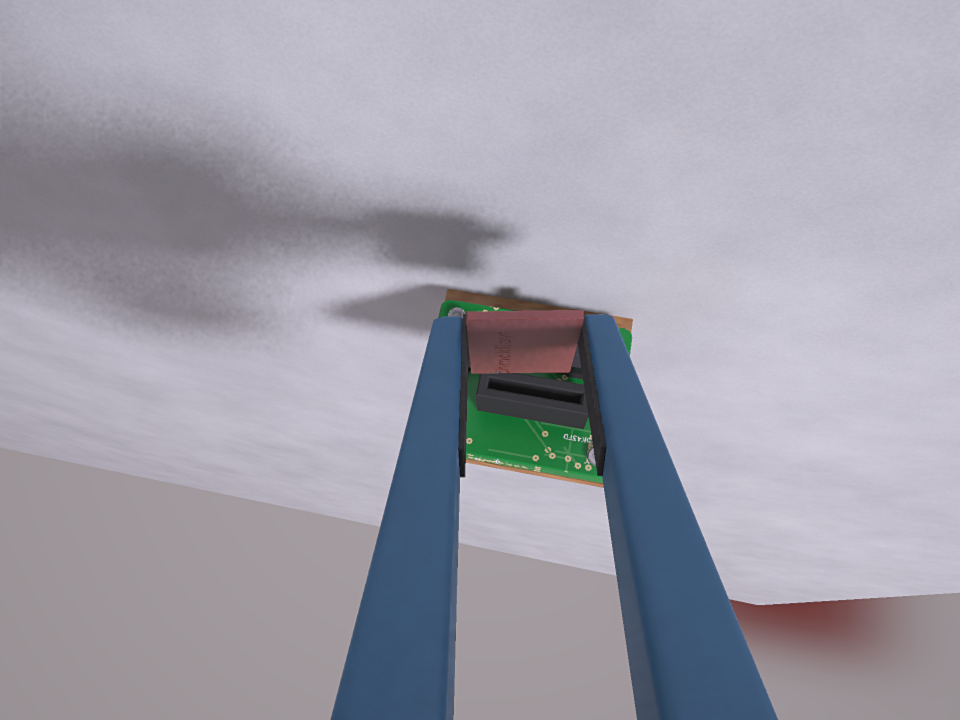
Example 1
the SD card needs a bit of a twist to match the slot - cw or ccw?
cw

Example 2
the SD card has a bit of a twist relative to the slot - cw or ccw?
ccw

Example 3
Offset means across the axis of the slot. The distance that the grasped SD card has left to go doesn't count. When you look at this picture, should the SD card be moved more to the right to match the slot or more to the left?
right

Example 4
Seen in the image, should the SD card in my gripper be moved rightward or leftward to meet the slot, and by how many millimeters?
Rightward, 4.2 mm

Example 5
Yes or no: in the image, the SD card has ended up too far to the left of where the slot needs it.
Yes
